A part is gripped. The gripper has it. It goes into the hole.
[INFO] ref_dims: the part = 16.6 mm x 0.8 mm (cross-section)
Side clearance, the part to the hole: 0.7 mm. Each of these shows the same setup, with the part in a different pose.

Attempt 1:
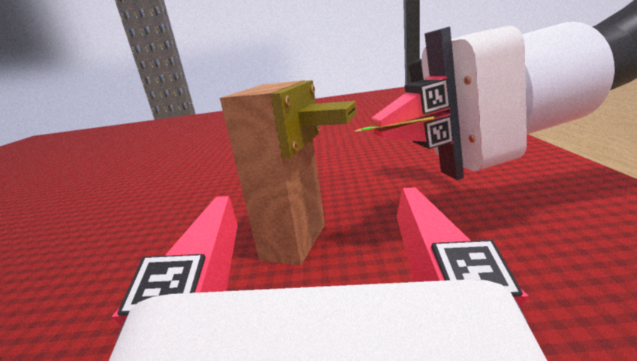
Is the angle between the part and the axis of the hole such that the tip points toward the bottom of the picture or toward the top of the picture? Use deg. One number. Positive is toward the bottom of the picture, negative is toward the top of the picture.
7

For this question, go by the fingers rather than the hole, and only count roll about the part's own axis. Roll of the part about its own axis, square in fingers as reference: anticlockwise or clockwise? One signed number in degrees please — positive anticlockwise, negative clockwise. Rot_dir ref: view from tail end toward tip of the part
-11

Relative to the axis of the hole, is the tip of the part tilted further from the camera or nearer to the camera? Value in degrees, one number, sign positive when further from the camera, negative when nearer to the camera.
3

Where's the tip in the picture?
(358, 129)

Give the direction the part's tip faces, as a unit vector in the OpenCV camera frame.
[-0.91, 0.08, 0.42]

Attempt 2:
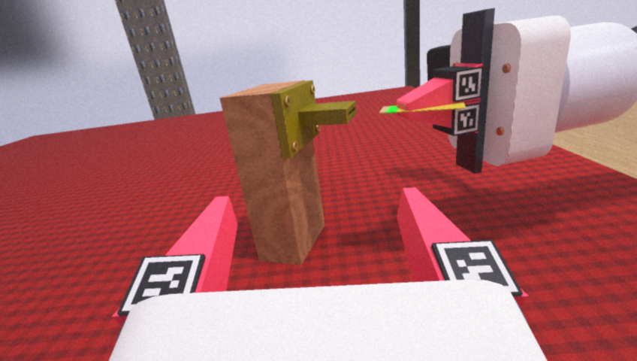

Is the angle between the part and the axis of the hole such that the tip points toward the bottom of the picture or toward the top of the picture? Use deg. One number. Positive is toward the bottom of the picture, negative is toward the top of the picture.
0

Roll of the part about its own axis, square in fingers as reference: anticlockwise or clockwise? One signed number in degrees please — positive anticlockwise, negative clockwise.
0

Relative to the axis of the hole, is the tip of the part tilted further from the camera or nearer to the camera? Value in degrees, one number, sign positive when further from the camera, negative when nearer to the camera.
0

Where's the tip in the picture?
(381, 110)

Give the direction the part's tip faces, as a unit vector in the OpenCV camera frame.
[-0.94, -0.02, 0.35]

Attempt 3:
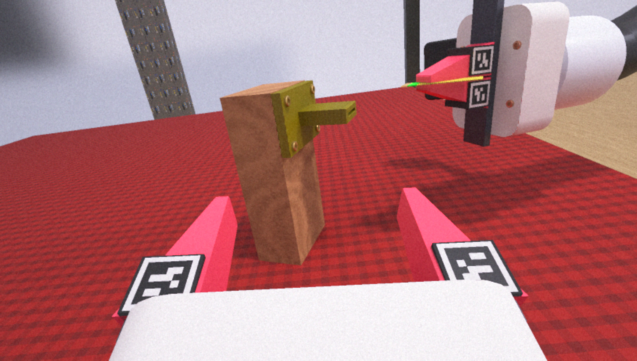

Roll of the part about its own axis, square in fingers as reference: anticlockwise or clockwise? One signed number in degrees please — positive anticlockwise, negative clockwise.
0

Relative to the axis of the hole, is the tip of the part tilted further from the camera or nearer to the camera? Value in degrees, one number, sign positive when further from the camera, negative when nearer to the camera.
7

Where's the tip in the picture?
(403, 85)

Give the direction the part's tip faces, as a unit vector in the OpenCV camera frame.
[-0.89, -0.05, 0.46]

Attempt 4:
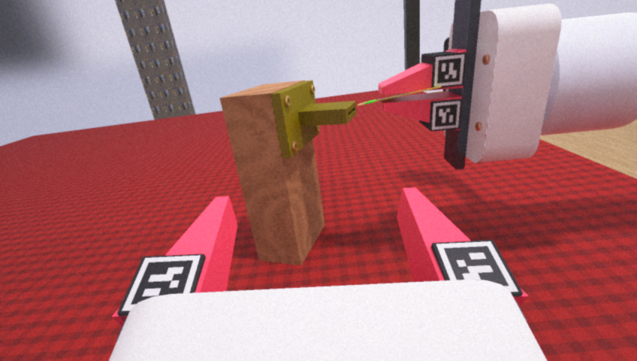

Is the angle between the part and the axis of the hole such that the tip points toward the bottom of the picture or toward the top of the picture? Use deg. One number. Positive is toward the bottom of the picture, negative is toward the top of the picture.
8

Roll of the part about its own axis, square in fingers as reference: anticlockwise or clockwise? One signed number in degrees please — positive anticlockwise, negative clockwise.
-6

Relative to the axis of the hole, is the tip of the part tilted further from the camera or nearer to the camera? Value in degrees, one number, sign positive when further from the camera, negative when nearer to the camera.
5

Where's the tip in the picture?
(361, 103)

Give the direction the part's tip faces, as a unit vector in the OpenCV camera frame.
[-0.89, 0.10, 0.45]

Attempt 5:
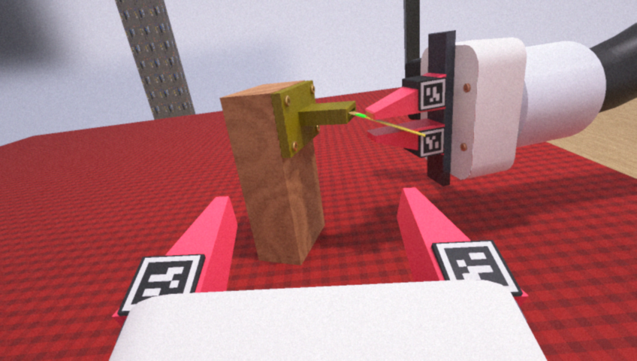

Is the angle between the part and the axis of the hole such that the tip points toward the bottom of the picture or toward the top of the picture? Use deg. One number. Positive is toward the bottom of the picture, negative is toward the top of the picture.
-20

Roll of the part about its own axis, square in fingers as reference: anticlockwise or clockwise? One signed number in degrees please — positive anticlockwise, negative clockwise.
-13

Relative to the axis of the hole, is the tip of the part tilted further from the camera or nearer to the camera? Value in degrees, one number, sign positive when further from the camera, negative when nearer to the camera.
-2

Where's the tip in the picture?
(351, 112)

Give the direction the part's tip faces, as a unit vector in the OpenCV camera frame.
[-0.91, -0.34, 0.23]

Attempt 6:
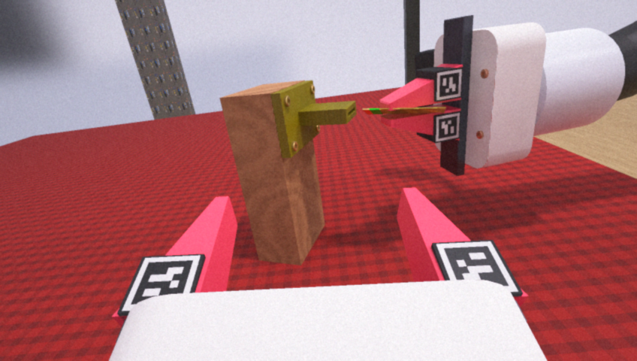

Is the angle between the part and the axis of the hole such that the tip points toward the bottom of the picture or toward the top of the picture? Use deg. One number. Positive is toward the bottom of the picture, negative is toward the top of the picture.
-2

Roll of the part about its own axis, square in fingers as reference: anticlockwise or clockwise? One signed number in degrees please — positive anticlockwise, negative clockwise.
-22

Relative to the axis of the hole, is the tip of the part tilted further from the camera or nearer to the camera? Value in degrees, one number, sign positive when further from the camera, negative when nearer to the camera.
-1

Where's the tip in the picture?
(365, 111)

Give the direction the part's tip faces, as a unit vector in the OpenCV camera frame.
[-0.94, -0.05, 0.32]

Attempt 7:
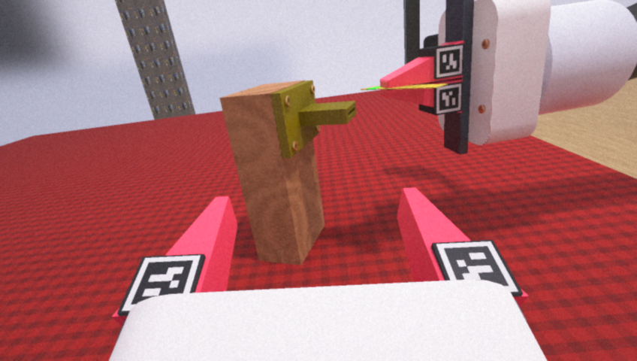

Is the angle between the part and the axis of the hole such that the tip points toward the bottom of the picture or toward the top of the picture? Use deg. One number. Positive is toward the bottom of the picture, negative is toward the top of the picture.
-3

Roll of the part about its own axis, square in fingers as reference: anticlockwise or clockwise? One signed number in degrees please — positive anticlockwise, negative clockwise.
-3

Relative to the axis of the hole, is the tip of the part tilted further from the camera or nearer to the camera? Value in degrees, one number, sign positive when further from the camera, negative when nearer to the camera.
21

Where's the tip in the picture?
(367, 88)

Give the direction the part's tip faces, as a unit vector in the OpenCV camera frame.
[-0.76, -0.16, 0.63]

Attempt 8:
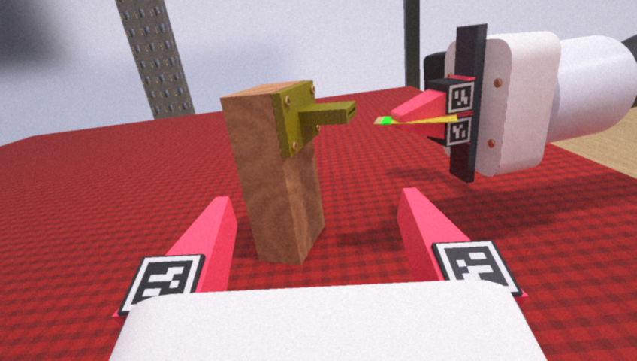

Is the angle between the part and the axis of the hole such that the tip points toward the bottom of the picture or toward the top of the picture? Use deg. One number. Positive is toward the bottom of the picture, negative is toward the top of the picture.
-1

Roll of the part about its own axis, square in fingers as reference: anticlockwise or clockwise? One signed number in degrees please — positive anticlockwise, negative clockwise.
0

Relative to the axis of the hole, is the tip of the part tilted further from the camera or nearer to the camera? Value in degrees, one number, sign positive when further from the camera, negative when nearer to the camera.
0

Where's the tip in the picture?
(375, 120)

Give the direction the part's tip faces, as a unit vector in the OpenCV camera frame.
[-0.94, -0.03, 0.35]
